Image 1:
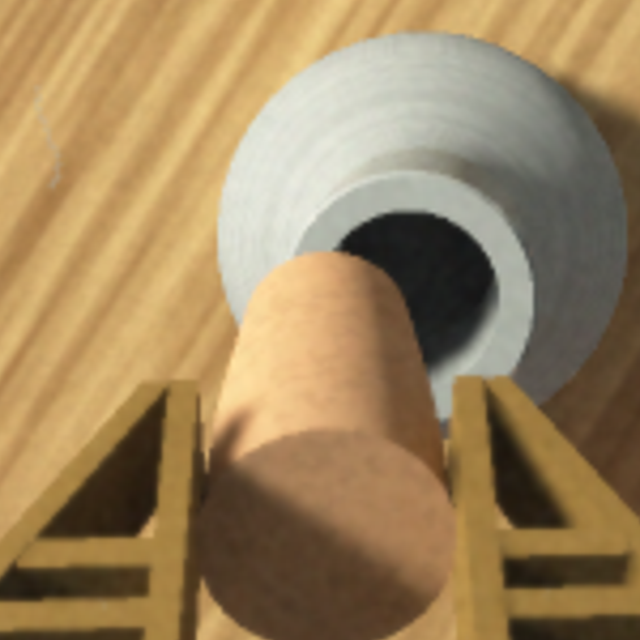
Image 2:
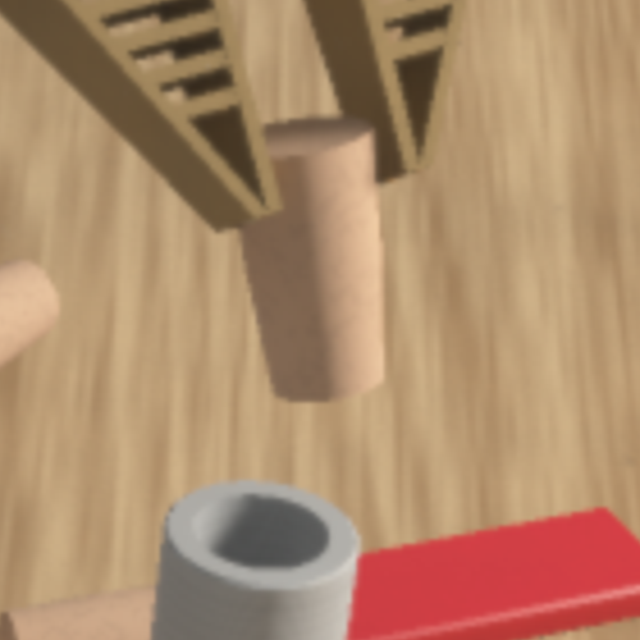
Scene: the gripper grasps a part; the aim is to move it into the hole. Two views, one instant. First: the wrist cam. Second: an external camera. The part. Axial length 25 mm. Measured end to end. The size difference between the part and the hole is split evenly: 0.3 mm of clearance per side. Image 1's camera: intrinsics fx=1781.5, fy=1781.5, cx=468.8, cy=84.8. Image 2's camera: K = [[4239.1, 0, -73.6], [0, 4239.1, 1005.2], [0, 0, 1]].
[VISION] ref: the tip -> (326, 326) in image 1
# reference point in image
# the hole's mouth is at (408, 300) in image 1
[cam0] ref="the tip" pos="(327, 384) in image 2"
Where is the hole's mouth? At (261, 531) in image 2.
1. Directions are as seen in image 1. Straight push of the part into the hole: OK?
No. Tilt the part's rear end 4° left and 18° up in the image, pivoting on its tip. Shift the part 4.9 mm right and 0.8 mm down in the image. Then slide it straight in.
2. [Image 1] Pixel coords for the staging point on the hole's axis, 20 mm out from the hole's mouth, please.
(398, 348)
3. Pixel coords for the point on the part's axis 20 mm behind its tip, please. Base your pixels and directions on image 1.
(327, 493)
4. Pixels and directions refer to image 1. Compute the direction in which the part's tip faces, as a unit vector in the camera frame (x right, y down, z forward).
[-0.08, -0.34, 0.94]
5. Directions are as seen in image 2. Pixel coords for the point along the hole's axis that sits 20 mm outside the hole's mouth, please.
(284, 358)
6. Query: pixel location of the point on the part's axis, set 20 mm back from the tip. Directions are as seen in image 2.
(304, 184)
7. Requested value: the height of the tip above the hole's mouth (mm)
16.4 mm
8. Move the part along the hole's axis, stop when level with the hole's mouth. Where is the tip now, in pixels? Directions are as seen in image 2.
(307, 525)
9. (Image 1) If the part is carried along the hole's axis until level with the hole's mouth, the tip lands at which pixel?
(344, 289)
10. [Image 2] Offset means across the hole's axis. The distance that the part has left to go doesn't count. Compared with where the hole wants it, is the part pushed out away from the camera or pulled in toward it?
Pushed out
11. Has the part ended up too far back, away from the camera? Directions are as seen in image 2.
Yes
